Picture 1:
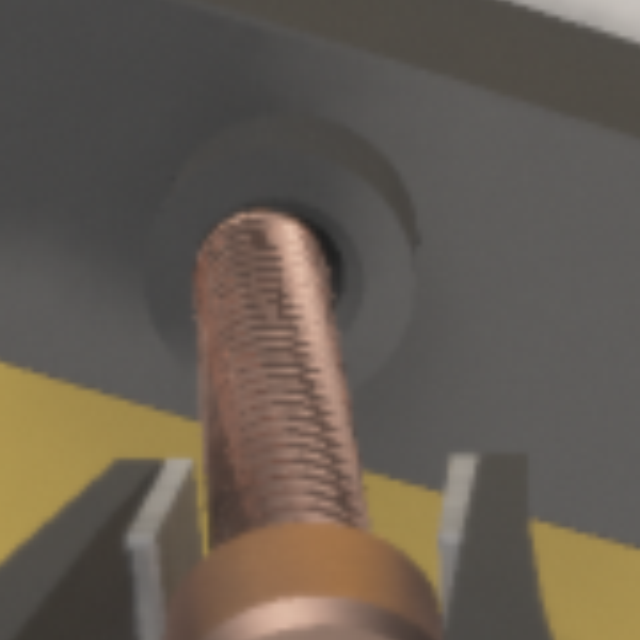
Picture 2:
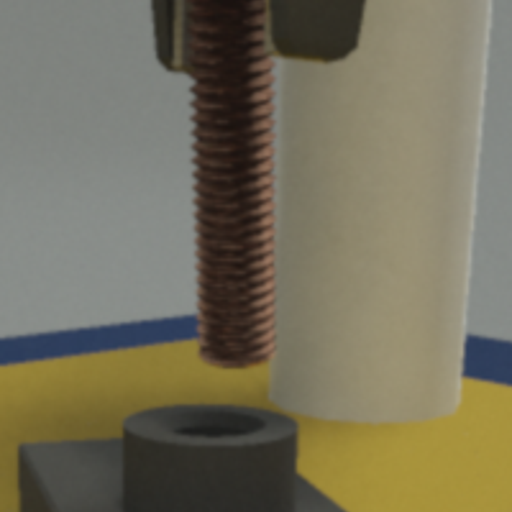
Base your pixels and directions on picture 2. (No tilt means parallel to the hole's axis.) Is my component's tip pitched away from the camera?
Yes.
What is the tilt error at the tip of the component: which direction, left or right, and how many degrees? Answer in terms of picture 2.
Right, 2°
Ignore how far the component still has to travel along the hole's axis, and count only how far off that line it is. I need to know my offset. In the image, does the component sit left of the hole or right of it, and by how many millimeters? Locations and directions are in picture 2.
Right of it, 4 mm
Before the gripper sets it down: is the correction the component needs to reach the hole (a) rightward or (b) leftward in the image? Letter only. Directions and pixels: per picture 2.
b
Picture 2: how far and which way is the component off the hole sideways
4 mm right
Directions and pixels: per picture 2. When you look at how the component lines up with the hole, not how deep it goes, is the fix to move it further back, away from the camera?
No
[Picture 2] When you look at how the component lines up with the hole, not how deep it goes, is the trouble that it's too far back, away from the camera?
Yes
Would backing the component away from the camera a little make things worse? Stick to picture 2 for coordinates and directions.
Yes
